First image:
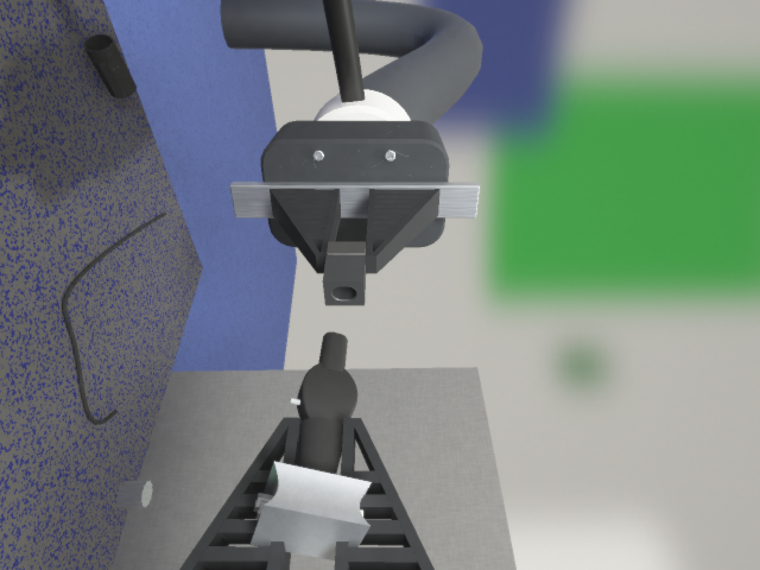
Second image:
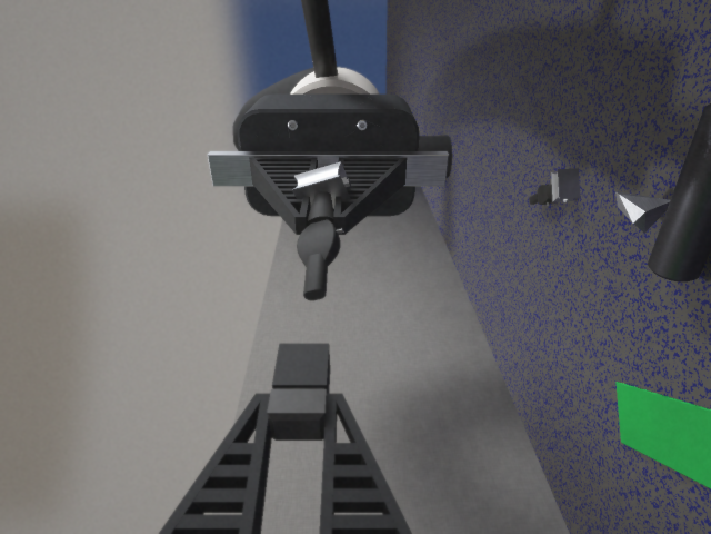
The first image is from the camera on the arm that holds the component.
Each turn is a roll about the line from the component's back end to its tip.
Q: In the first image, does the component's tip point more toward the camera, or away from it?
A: Away

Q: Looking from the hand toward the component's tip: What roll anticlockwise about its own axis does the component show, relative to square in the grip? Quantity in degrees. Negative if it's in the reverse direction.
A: -19
